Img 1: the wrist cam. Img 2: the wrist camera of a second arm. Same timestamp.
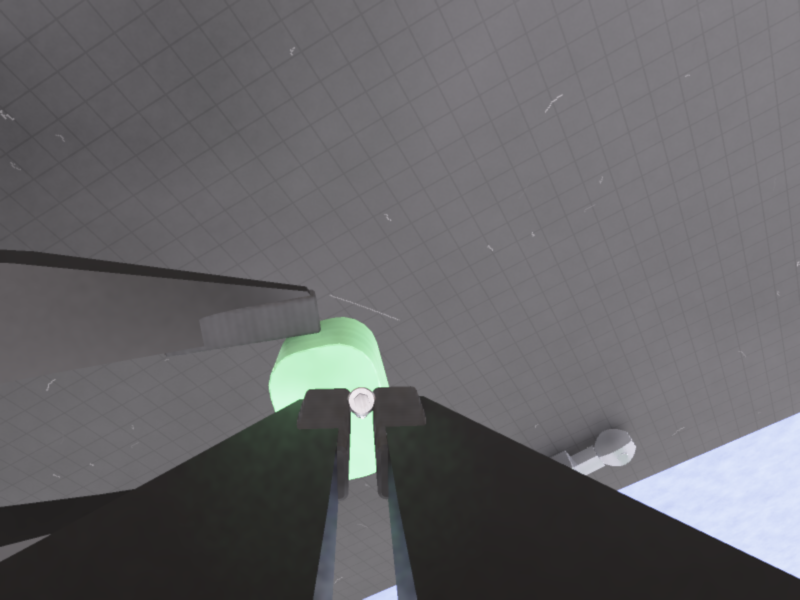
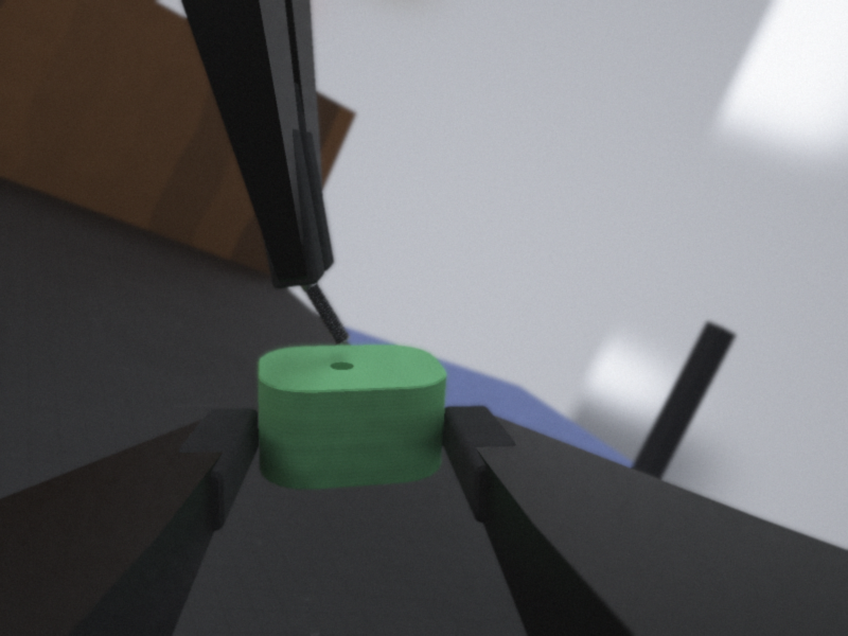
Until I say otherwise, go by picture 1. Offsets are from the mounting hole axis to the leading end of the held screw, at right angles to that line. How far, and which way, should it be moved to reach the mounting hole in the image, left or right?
7 mm left
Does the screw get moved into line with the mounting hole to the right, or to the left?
left
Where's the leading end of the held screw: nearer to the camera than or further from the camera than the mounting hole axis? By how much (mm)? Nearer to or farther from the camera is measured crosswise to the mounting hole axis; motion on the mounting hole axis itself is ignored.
nearer, 1 mm
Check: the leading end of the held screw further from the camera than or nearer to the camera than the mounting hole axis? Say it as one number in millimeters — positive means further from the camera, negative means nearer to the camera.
-1
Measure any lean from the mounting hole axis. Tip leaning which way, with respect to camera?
Away from the camera.
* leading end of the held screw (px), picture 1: (361, 411)
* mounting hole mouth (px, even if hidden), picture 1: (328, 409)
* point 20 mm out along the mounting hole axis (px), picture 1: (319, 464)
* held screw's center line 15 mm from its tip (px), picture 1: (361, 404)
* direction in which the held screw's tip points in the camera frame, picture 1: [-0.06, 0.25, 0.97]
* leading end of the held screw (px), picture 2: (343, 341)
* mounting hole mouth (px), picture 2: (342, 366)
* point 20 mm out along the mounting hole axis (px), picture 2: (344, 243)
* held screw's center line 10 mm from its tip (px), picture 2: (313, 290)
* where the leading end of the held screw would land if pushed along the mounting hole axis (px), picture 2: (343, 353)
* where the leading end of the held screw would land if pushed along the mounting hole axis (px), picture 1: (361, 406)
